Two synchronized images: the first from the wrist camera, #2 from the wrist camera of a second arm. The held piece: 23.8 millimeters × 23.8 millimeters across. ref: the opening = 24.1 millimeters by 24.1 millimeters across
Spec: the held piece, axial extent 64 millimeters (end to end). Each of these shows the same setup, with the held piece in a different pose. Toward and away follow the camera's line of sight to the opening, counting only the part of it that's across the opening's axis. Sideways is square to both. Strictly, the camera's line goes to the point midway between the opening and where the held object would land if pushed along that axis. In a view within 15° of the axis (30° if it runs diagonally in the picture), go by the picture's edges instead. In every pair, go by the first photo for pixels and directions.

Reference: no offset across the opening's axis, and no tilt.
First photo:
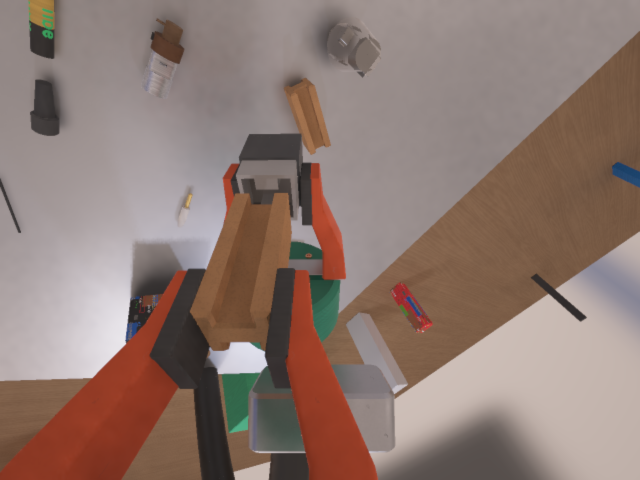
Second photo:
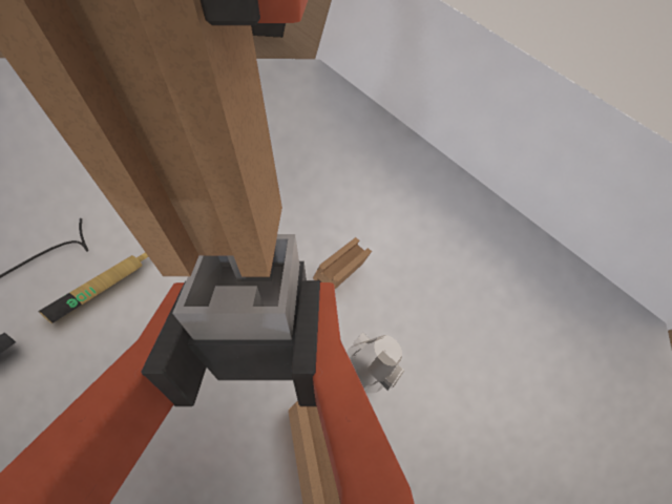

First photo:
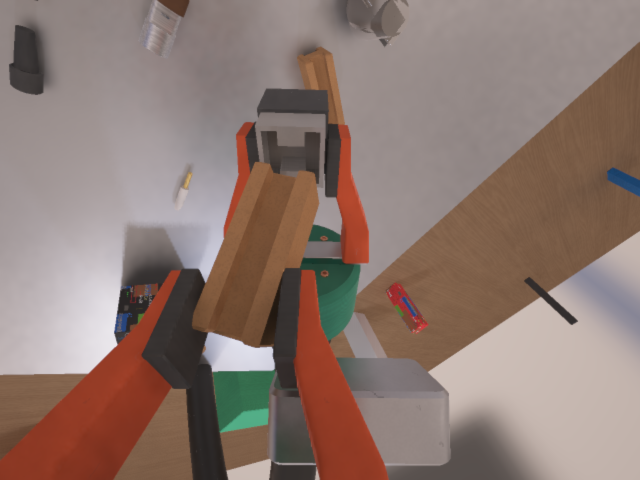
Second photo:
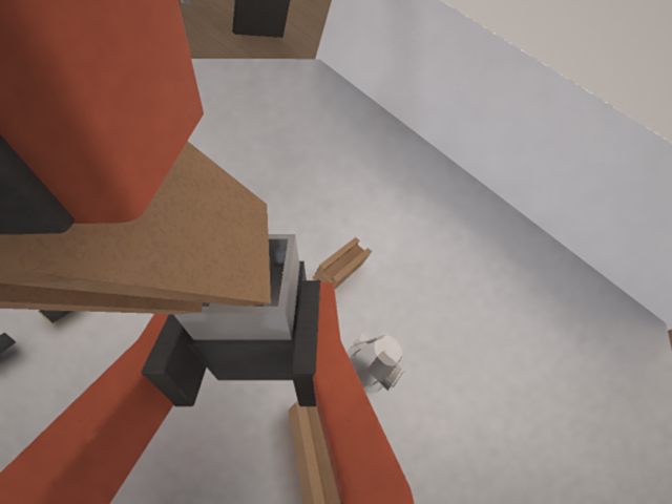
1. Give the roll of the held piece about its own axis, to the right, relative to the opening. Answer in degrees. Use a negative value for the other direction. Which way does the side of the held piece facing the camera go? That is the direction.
-1.8
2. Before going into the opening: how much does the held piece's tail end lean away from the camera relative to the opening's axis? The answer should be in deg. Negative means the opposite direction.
30.3
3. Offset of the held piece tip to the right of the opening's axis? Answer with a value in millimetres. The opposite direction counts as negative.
1
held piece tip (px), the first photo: (290, 181)
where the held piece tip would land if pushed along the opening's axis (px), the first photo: (292, 169)
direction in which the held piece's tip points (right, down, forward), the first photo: [0.27, -0.91, 0.31]
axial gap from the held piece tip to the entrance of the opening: 10 mm

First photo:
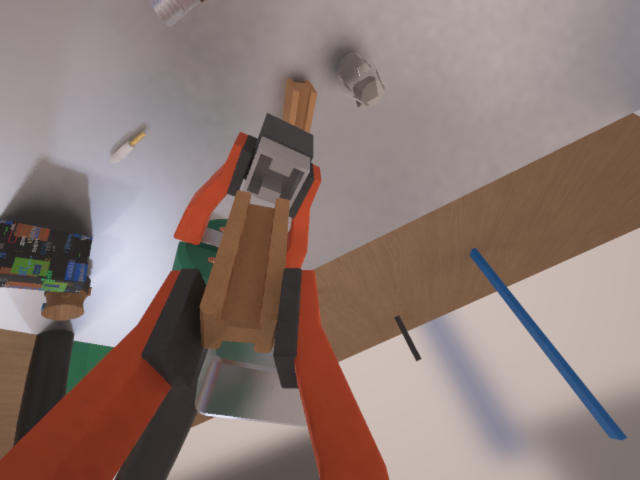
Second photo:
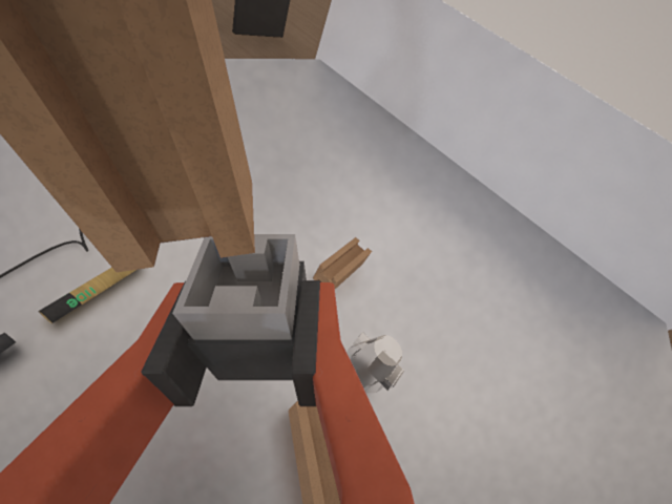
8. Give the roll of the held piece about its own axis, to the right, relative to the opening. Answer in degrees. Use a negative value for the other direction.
-12.1
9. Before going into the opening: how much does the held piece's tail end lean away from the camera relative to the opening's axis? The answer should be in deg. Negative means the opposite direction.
-0.9
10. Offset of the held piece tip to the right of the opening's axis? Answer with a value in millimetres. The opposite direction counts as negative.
-4
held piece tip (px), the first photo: (261, 213)
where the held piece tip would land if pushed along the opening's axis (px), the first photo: (266, 188)
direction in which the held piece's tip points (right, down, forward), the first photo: [-0.04, -0.67, 0.74]
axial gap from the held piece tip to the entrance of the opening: 23 mm

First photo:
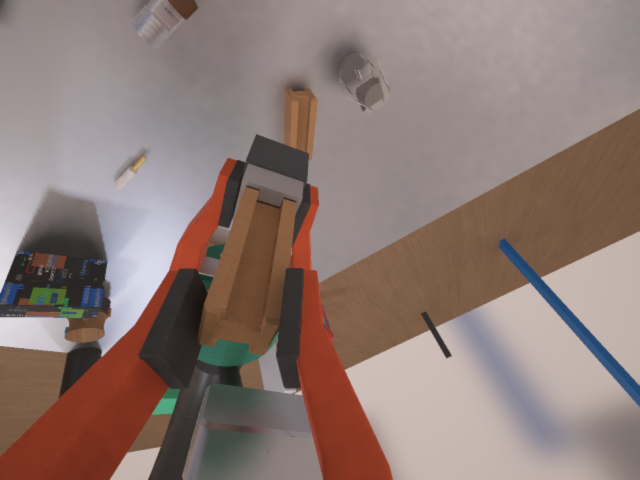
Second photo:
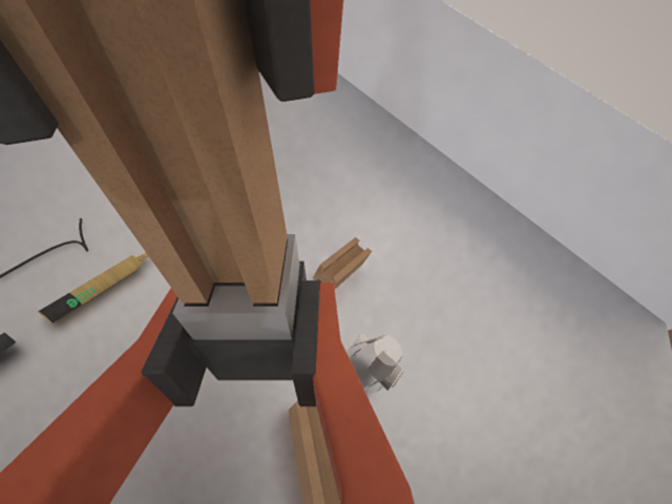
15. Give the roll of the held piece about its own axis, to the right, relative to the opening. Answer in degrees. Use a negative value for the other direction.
0.0
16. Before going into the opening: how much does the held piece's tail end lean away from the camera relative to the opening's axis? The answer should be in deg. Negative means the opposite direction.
-0.1
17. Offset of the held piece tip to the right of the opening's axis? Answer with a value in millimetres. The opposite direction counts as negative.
0
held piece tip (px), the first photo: (265, 212)
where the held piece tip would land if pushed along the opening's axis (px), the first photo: (265, 212)
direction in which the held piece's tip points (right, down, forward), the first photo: [0.00, -0.68, 0.73]
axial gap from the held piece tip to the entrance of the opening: 0 mm

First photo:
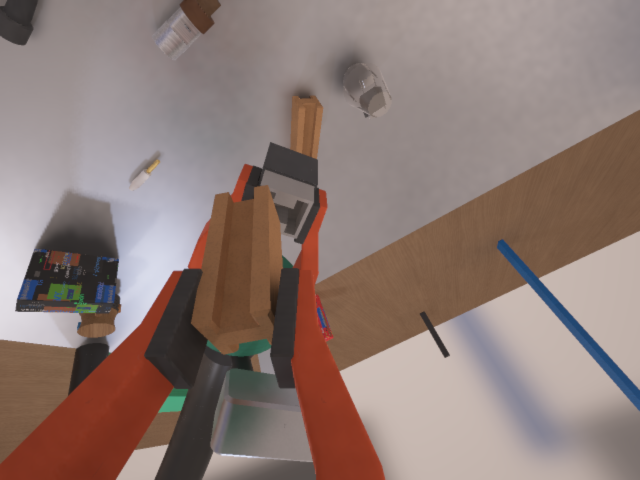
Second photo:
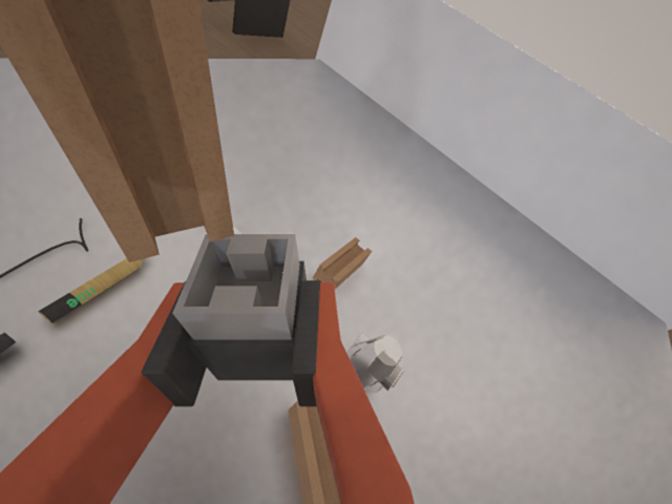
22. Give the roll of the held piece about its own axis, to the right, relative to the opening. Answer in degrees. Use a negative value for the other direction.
-29.1
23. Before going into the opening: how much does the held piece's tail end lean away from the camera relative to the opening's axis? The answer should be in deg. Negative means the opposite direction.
1.4
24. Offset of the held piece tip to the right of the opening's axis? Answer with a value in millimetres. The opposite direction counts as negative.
-15
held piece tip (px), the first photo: (249, 207)
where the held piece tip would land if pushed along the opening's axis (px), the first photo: (254, 193)
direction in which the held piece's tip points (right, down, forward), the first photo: [-0.13, -0.73, 0.67]
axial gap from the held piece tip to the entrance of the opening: 12 mm

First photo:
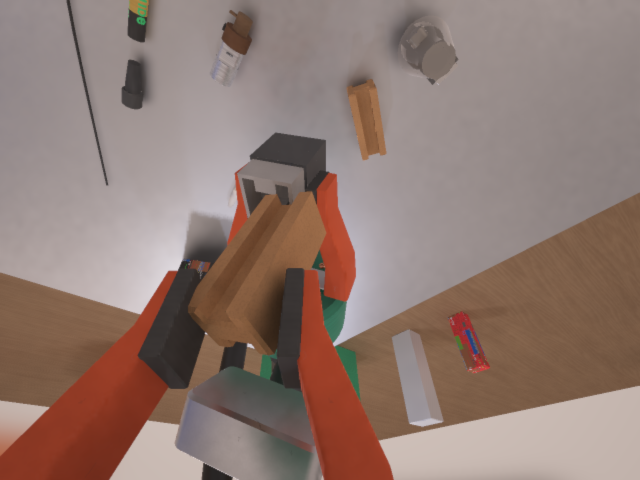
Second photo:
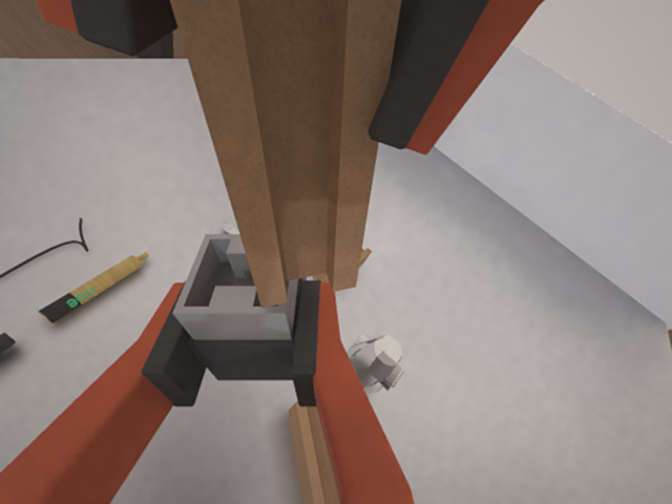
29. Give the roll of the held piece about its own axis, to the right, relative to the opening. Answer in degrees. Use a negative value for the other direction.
-16.2
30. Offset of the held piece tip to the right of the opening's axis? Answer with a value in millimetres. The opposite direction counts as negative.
14
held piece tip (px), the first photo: (297, 212)
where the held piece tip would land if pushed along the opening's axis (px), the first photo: (299, 209)
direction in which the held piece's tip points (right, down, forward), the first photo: [0.30, -0.68, 0.67]
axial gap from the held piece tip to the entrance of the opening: 2 mm
